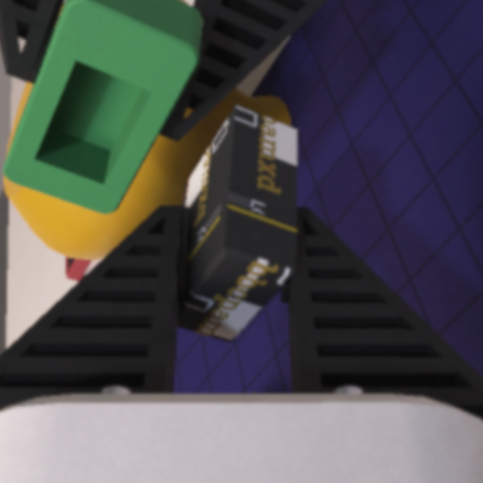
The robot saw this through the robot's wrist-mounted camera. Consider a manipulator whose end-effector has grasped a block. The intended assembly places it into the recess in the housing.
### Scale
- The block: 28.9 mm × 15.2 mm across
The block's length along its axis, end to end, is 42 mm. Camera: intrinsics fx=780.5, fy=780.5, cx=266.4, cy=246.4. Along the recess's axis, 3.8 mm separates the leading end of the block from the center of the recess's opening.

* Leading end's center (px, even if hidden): (239, 156)
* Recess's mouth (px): (90, 126)
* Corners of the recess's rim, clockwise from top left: (75, 60), (152, 92), (104, 184), (34, 159)
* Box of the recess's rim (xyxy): [34, 60, 152, 184]
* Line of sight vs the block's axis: 44°
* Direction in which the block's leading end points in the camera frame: [0.03, -0.77, 0.64]
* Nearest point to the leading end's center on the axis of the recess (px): (88, 137)
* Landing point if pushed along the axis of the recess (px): (239, 146)
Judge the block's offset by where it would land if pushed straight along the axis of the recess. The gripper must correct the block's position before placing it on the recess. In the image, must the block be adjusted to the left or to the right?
To the left
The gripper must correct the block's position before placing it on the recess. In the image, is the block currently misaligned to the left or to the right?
To the right
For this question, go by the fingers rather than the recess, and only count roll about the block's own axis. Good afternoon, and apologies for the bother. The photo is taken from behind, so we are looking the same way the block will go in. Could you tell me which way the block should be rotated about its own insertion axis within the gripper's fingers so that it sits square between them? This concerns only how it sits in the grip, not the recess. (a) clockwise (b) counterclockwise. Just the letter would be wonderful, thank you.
b
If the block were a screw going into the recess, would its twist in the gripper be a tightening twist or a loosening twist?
It would be a tightening twist of 25 degrees.
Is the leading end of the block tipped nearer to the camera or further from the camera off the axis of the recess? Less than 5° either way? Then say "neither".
neither
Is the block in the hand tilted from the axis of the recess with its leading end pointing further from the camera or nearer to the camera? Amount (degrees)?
Nearer, 4°
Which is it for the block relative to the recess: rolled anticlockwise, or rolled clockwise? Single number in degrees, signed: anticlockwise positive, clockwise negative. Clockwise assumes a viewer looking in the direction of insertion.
1
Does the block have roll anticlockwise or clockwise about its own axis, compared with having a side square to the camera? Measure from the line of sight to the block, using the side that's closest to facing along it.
Clockwise
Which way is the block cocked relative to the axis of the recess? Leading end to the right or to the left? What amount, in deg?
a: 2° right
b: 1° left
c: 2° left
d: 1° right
a
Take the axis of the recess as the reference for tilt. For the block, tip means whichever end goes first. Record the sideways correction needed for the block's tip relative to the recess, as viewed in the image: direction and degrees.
Left, 2°
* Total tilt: 4°
